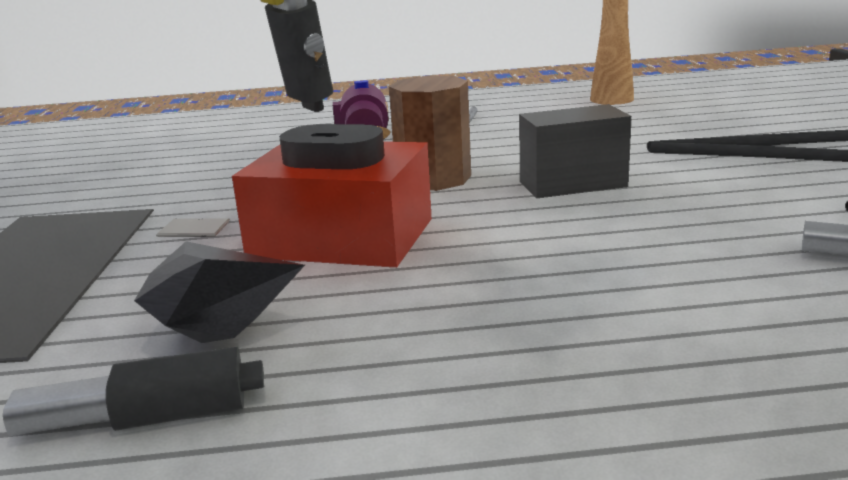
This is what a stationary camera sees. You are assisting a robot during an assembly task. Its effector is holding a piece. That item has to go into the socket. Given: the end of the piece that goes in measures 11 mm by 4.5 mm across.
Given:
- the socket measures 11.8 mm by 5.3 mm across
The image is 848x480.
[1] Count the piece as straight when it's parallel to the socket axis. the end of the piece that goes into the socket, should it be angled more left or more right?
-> left

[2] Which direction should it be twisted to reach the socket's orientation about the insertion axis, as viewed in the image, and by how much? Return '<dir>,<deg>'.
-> counterclockwise,30.2

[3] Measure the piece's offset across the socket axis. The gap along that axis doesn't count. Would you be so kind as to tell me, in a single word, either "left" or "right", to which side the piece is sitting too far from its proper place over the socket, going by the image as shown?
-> left

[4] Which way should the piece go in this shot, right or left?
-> It should go right.

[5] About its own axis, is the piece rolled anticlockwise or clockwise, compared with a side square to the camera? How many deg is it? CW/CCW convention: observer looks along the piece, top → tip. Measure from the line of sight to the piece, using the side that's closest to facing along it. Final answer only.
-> 33.3° anticlockwise

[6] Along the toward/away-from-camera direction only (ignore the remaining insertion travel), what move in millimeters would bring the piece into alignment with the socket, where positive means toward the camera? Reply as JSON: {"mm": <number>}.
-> {"mm": -4}

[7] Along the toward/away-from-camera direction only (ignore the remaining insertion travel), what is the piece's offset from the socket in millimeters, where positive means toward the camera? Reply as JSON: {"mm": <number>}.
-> {"mm": 4}

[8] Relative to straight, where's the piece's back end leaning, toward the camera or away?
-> It's leaning toward the camera.

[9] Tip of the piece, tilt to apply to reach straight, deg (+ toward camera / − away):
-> 11.4°

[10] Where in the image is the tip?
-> (313, 107)

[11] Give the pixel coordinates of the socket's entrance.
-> (324, 134)

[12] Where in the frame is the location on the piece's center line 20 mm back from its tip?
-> (302, 58)

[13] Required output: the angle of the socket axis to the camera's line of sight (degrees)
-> 75.2

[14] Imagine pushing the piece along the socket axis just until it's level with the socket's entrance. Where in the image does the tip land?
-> (316, 138)
